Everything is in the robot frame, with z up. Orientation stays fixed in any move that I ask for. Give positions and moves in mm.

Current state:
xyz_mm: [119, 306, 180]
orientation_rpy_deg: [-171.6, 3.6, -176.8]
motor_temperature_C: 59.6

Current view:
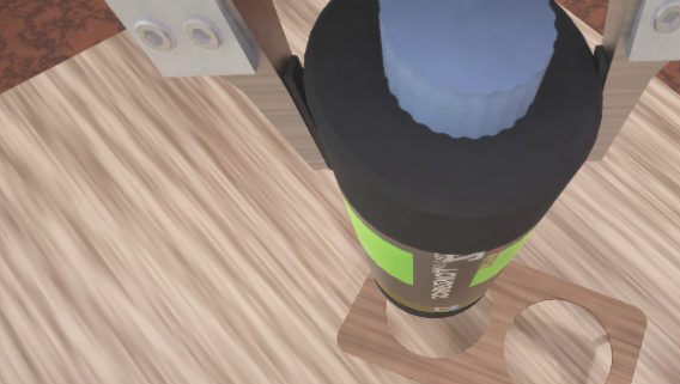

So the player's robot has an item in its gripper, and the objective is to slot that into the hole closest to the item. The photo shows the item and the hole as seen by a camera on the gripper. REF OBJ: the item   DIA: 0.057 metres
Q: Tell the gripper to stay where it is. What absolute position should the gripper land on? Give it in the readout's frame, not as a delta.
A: [119, 306, 180]
